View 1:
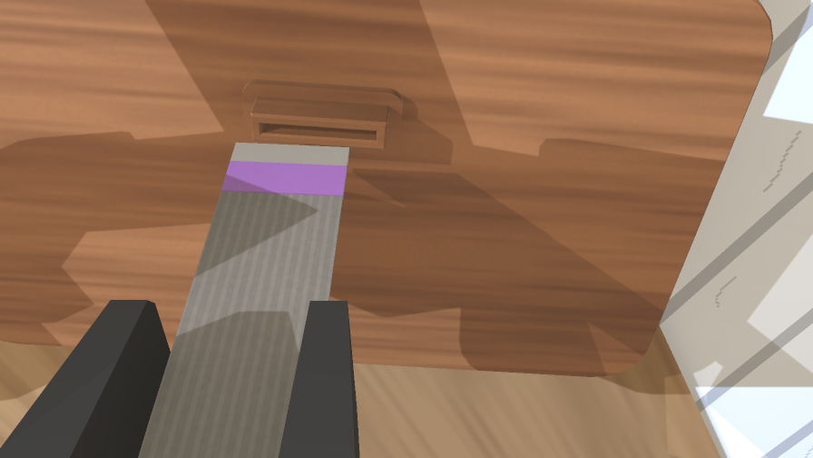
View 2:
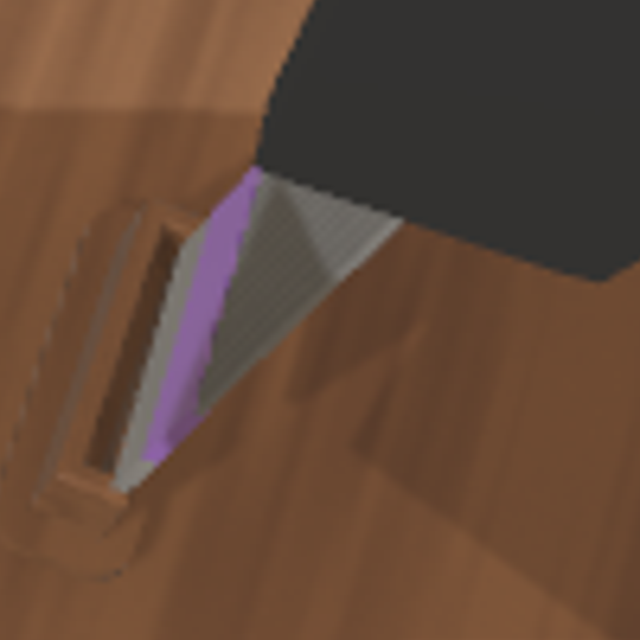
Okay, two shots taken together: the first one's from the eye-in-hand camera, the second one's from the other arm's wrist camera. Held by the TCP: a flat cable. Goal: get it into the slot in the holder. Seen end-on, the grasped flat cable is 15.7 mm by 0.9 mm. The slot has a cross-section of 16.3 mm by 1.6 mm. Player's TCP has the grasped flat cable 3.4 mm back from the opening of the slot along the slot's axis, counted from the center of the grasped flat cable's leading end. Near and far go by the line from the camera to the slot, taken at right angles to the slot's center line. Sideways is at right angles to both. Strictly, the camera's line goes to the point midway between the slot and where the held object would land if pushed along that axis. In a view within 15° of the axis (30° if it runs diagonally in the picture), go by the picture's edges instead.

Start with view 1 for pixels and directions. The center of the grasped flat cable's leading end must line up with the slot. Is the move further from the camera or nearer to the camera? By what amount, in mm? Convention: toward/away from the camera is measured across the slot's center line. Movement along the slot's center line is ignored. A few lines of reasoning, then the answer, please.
View 1: tip at [292, 147], slot at [318, 133]
View 2: tip at [154, 369], slot at [141, 346]
Let g be the gap along the axis, d the offset away from view 1's camera, and s the offset to the right in view 1
s ≈ -3.1 mm
In view 1 it looks 2.7 mm out along the axis: 0.55 g + 0.83 d + 0.02 s = 2.7
In view 2 it looks 1.3 mm across the axis (right is positive): 1.0 d - 0.09 s = 1.3
Solving: g = 3.5 mm, d = 1.0 mm
So: 1.0 mm nearer

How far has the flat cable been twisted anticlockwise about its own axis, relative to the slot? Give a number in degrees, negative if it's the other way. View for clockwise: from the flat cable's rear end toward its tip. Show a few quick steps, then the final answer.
Across its tip, its midline runs from [236, 145] to [349, 150]
Matched to the slot, that would run from [236, 143] to [349, 151]
So it's rolled about 2° anticlockwise
So: +2

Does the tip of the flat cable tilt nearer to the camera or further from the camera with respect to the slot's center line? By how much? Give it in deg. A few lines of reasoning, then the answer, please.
If it were straight, the flat cable would be seen about 35° from end-on
It's seen about 39° from end-on
Its rear end leans 39 - 35 = 4° further from the camera, so its tip points nearer to the camera
So: 4 degrees nearer

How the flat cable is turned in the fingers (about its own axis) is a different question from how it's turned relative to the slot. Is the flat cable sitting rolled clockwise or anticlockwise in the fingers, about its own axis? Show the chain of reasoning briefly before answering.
Across its tip, its midline runs from [236, 145] to [349, 150]
Square in the fingers, that would run from [236, 147] to [349, 148]
So it's rolled about 3° clockwise
So: Clockwise

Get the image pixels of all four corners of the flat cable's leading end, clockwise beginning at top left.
[235, 142], [349, 147], [349, 152], [236, 147]

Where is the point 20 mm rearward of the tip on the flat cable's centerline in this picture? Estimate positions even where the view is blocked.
[269, 250]

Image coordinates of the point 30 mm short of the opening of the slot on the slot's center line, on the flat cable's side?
[290, 279]

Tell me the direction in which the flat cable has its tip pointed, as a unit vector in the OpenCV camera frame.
[0.03, -0.69, 0.72]

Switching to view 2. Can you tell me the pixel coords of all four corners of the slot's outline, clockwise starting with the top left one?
[167, 223], [192, 233], [114, 472], [88, 462]

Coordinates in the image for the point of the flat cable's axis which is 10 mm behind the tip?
[234, 286]

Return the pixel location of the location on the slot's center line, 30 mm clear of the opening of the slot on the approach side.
[363, 49]

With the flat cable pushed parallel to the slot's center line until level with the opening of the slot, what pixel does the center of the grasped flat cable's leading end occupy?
[132, 397]

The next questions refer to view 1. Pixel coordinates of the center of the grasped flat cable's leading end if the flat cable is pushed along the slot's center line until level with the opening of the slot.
[296, 134]
